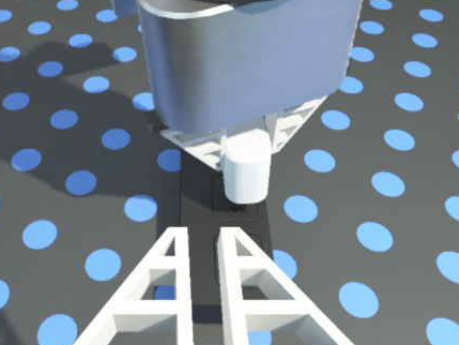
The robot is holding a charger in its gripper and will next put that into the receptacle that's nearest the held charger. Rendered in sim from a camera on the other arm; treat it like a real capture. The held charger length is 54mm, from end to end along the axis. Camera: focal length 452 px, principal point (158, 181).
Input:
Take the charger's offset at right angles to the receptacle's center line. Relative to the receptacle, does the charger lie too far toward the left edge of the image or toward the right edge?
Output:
It lies too far toward the right edge.

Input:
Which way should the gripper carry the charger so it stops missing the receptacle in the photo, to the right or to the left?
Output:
It should carry it to the left.

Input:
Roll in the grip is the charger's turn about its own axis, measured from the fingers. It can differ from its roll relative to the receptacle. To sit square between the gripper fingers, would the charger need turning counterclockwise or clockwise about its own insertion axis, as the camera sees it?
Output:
Counterclockwise

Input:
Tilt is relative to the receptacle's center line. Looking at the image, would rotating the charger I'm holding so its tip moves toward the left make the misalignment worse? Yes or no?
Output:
No

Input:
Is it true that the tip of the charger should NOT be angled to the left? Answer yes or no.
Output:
no
